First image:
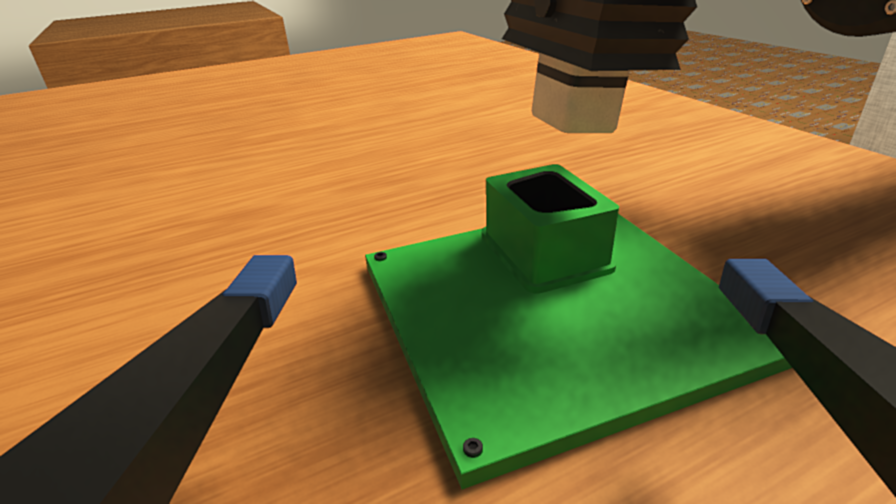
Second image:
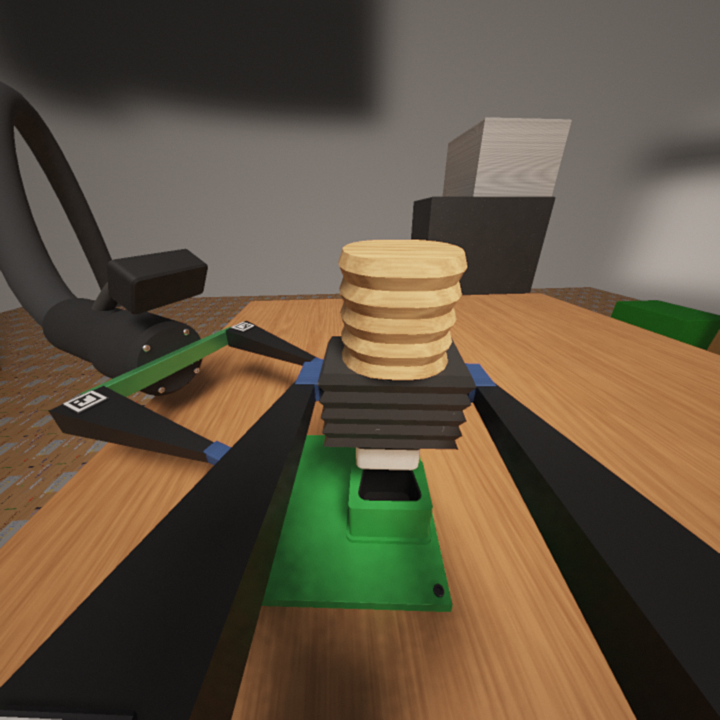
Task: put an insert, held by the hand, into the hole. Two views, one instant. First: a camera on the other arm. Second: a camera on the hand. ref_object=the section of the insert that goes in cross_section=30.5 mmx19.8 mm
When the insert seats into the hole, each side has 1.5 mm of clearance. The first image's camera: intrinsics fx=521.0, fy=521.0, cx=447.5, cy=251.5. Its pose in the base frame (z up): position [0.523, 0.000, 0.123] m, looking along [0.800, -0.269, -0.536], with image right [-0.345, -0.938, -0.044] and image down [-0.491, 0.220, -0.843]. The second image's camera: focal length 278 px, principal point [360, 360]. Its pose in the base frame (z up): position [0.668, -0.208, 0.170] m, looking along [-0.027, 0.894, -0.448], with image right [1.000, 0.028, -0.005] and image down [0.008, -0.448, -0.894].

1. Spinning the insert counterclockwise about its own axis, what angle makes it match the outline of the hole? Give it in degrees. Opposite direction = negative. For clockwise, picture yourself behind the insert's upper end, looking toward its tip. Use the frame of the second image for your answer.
0
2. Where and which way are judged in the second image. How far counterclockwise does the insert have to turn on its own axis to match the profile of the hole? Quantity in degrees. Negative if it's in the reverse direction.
0
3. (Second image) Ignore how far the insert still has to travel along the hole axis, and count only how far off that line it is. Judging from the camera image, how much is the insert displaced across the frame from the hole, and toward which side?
2 mm toward the left
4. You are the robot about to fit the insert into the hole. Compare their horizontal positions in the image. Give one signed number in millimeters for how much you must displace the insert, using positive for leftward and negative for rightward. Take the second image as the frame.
-2 mm
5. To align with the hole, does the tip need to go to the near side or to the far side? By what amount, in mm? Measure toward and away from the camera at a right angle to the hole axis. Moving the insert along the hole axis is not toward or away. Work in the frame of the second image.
Far side, 5 mm
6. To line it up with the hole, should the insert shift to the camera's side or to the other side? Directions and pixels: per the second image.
the other side
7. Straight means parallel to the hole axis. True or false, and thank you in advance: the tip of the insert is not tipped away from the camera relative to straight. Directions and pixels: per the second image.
False
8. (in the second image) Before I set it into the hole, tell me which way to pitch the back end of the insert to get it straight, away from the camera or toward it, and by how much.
Away from the camera by 6°
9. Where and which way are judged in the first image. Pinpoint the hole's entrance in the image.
[548, 191]
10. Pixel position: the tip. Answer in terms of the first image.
[569, 122]
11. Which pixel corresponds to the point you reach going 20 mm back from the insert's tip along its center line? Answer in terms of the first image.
[579, 62]
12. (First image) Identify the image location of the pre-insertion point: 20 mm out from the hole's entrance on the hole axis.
[551, 141]
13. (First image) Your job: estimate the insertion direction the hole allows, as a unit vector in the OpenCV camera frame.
[0.04, 0.84, 0.54]
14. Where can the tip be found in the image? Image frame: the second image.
[386, 453]
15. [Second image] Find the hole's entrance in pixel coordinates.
[388, 482]
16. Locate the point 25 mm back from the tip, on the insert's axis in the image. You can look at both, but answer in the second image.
[388, 418]
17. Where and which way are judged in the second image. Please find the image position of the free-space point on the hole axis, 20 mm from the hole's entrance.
[390, 456]
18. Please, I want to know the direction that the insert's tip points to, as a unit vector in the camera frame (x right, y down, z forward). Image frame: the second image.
[0.00, 0.84, 0.54]
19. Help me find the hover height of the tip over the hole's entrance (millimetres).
27 mm
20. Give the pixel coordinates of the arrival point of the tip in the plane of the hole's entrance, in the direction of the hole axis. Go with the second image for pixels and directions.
[384, 489]
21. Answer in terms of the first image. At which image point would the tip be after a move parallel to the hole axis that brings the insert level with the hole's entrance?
[563, 192]
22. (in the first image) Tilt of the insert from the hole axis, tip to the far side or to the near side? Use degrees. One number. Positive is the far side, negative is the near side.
-4
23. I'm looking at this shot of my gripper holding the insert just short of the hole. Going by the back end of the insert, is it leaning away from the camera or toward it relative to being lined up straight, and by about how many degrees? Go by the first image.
Away from the camera, 4°
